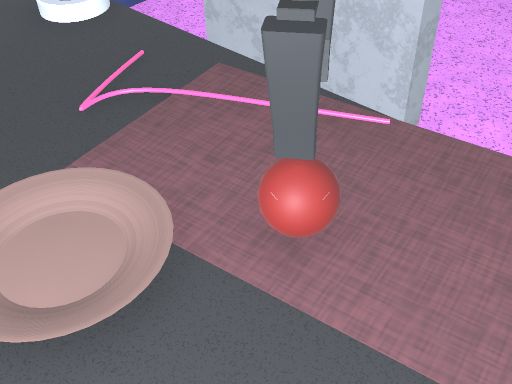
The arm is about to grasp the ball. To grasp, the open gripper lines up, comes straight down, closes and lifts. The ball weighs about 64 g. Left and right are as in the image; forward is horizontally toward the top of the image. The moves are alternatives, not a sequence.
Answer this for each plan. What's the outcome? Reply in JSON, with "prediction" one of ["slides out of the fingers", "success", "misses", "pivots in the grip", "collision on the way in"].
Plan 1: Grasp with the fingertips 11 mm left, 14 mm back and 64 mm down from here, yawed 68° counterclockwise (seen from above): {"prediction": "success"}
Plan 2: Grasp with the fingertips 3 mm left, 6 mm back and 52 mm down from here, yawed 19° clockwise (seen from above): {"prediction": "slides out of the fingers"}
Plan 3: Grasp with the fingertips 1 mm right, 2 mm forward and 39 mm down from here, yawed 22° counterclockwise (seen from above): {"prediction": "misses"}
